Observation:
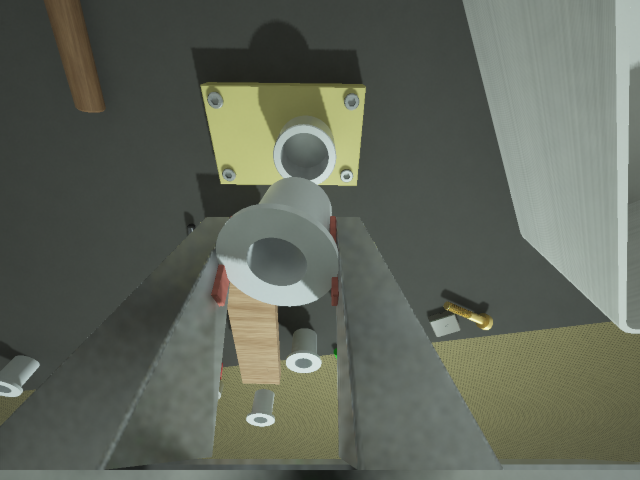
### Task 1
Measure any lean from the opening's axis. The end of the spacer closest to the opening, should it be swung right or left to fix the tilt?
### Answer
It should be swung left.

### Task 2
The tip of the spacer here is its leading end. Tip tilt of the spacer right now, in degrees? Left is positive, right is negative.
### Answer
-7°

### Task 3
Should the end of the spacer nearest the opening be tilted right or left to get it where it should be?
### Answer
left
